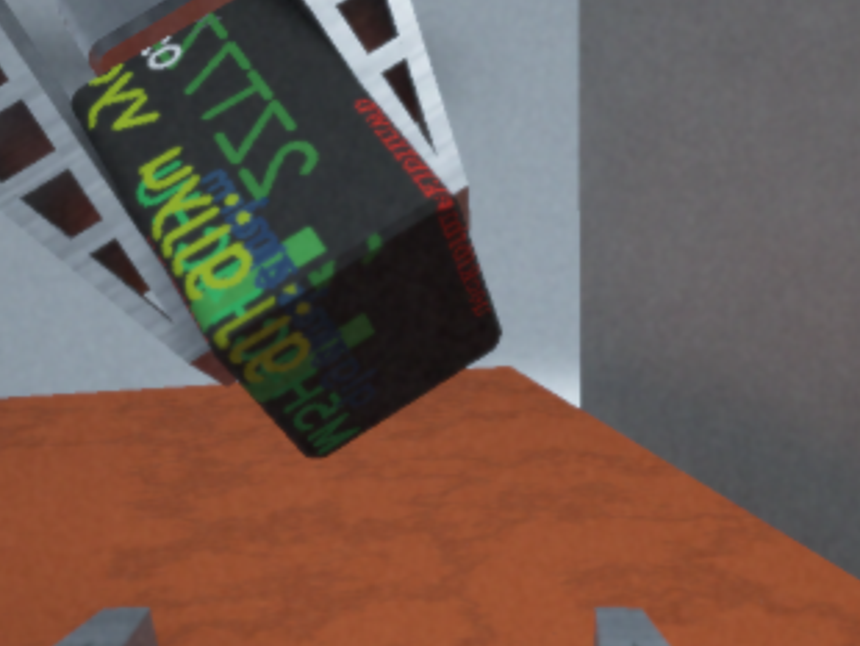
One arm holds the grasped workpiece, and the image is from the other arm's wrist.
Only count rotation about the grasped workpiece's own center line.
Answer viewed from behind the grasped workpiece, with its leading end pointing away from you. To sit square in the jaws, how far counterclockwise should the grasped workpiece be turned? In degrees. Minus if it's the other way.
-1
